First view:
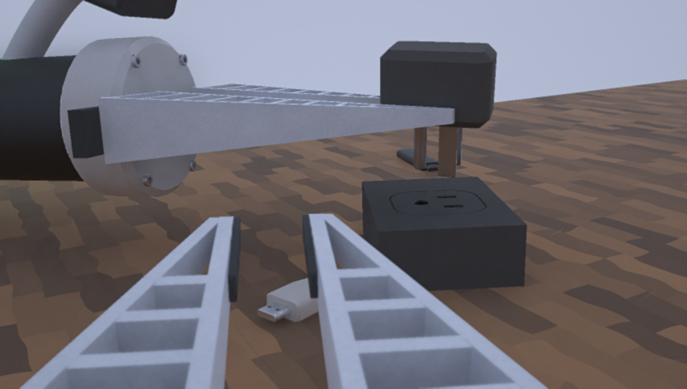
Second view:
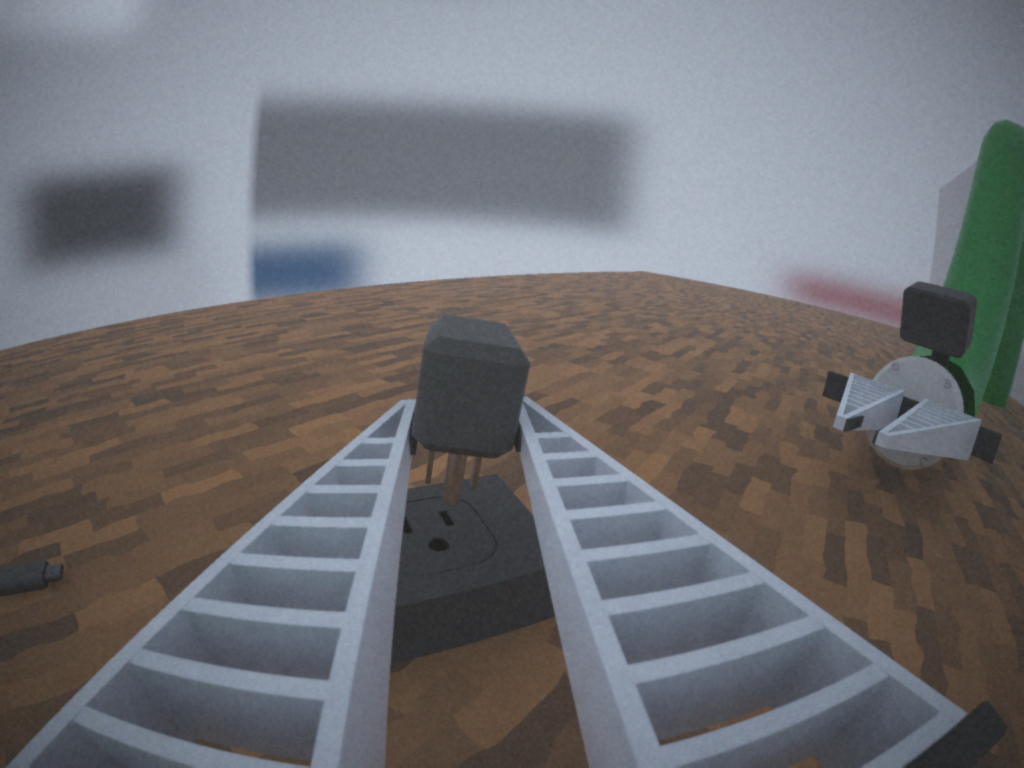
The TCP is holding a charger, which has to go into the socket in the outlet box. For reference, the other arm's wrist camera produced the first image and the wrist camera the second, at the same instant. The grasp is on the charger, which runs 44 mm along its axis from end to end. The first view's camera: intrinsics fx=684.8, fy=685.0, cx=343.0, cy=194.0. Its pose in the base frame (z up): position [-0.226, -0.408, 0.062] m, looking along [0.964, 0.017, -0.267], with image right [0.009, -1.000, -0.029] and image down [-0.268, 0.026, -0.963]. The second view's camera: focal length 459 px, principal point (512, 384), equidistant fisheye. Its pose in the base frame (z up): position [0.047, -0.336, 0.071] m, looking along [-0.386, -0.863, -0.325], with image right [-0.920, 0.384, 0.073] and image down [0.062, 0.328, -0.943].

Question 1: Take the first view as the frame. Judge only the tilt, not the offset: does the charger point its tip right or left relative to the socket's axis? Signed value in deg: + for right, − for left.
-1

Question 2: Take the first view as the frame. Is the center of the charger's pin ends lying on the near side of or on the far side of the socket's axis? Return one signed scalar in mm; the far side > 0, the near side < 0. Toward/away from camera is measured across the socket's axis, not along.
-5.2

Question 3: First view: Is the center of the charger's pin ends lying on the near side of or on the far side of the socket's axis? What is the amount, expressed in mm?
5.2 mm to the near side

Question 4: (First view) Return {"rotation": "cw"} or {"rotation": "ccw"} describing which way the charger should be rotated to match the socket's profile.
{"rotation": "ccw"}

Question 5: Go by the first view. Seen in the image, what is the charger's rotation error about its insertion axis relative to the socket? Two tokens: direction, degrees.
clockwise 20

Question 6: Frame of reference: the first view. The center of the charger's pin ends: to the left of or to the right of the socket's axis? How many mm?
0.5 mm left

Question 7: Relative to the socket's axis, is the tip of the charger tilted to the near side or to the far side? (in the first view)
Far side

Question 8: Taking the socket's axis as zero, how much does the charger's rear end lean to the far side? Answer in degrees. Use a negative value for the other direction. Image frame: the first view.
-7
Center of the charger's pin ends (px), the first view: (435, 169)
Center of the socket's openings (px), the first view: (436, 201)
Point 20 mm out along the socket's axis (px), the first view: (437, 149)
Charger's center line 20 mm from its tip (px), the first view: (437, 116)
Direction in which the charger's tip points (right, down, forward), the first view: [0.03, 0.92, 0.38]
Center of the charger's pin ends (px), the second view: (450, 491)
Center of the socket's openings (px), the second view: (432, 531)
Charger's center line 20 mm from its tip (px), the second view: (461, 423)
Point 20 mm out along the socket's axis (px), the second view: (431, 471)
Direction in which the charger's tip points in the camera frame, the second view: [-0.18, 0.94, 0.27]
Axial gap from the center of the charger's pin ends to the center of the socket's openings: 13.9 mm
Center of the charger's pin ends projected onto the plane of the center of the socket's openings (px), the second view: (450, 531)
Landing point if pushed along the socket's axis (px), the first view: (435, 205)
